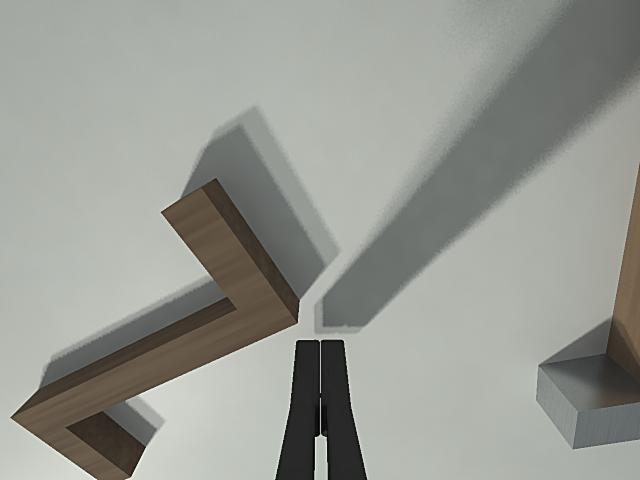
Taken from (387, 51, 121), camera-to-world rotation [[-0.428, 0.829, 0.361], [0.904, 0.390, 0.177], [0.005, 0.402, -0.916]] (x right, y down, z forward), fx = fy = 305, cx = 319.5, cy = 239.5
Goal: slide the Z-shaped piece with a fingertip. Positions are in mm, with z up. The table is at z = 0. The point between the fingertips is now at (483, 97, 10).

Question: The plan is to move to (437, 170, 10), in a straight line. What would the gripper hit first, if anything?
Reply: Nothing

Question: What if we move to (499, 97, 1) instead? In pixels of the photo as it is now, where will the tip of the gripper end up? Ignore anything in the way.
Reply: (307, 361)

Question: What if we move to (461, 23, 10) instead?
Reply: (176, 257)
